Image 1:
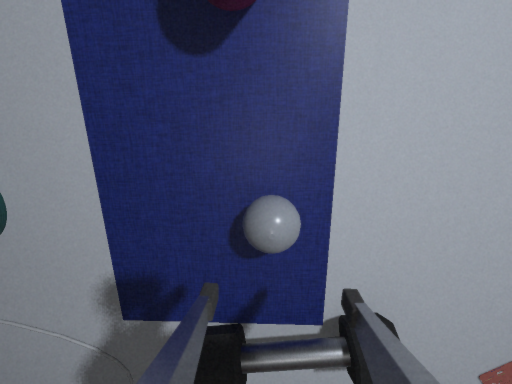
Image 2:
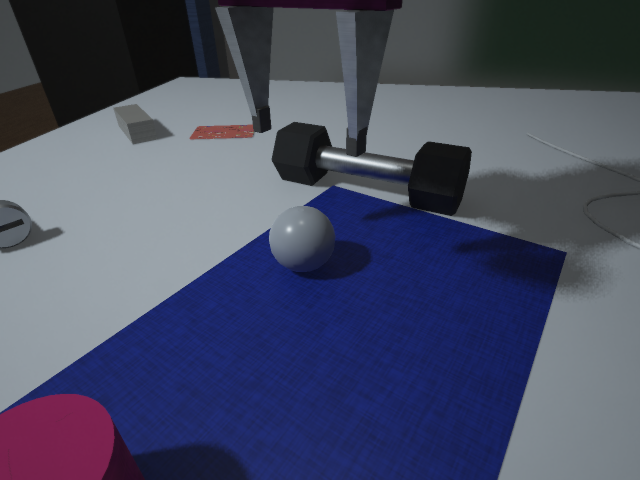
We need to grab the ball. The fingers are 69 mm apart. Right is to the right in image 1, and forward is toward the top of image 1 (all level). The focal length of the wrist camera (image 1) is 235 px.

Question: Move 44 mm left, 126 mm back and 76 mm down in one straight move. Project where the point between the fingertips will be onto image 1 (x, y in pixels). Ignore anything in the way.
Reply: (229, 345)

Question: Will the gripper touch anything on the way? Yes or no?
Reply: Yes

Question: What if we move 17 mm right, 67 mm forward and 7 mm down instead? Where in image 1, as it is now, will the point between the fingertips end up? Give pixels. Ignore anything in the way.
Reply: (315, 174)
